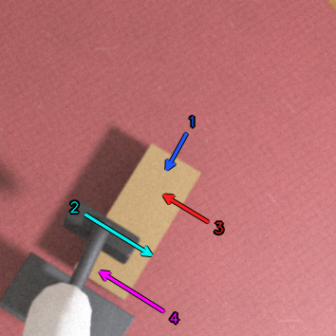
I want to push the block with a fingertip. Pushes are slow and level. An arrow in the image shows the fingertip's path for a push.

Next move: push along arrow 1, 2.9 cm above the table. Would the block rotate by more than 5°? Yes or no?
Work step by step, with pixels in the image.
The push goes from (186, 134) to (167, 168).
In the image, it goes mostly down.
The center of mass is at (137, 222).
The push's line passes through the center of mass.
Pushing down, through the center of mass, slides it with almost no turn.
Answer: No
